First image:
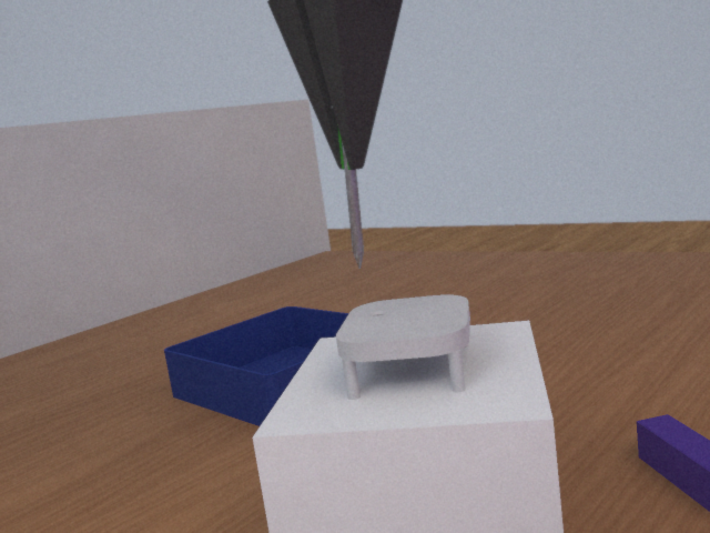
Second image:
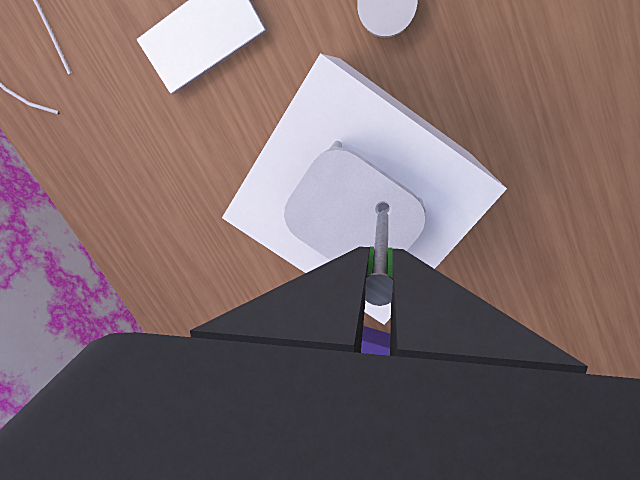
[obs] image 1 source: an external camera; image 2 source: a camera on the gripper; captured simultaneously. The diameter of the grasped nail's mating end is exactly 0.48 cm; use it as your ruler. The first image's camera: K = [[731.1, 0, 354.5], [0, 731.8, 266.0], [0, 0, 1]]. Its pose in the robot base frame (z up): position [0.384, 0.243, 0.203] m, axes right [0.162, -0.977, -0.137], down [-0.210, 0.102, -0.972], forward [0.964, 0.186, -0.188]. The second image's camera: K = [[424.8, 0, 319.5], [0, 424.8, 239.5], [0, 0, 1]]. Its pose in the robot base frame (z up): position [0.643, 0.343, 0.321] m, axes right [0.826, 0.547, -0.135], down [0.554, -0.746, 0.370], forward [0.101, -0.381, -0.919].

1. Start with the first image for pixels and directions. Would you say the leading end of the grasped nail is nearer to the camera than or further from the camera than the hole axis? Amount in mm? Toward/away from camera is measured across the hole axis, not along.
2.7 mm nearer
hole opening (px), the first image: (378, 313)
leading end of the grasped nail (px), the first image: (359, 268)
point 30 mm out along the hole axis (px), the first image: (368, 244)
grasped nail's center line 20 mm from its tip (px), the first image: (355, 220)
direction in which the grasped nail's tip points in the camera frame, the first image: [0.10, 0.98, 0.19]
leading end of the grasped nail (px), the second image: (383, 211)
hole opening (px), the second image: (383, 209)
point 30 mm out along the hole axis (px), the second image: (383, 230)
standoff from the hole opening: 20.9 mm
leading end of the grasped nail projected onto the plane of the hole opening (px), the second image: (383, 197)
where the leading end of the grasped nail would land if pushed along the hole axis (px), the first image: (366, 316)

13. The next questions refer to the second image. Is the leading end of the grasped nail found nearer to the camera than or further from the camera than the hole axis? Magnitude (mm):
5.6 mm nearer

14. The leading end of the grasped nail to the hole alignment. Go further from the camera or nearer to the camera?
further
